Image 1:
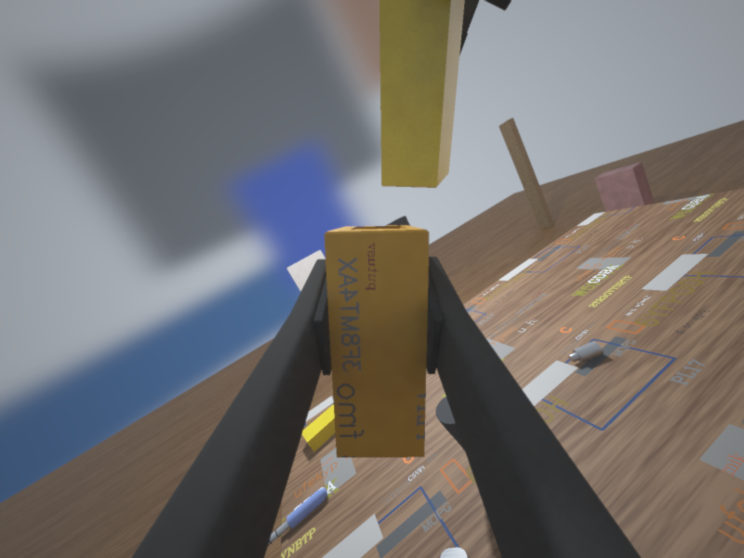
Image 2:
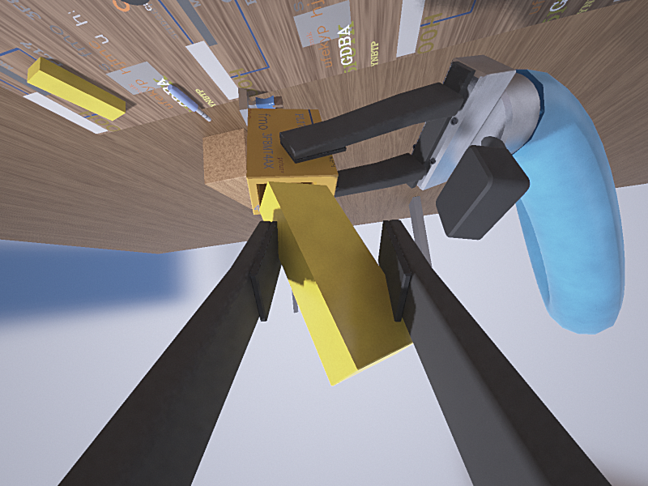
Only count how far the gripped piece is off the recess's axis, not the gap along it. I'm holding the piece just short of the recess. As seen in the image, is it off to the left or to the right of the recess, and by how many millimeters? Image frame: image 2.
To the right, 3.1 mm
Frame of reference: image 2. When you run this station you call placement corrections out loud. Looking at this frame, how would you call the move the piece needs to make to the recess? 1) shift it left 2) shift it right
1
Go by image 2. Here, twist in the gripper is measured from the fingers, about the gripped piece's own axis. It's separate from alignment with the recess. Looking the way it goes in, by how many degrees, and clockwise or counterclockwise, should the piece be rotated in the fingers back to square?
It should be rotated 27° counterclockwise back to square.
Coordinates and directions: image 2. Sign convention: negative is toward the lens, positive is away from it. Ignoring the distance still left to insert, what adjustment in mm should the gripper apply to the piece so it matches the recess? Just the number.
13.8
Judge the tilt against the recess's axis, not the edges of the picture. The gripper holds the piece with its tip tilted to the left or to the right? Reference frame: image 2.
The tip is tilted to the left.
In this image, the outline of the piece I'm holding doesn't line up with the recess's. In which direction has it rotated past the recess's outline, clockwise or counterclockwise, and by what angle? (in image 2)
Clockwise, 19°.
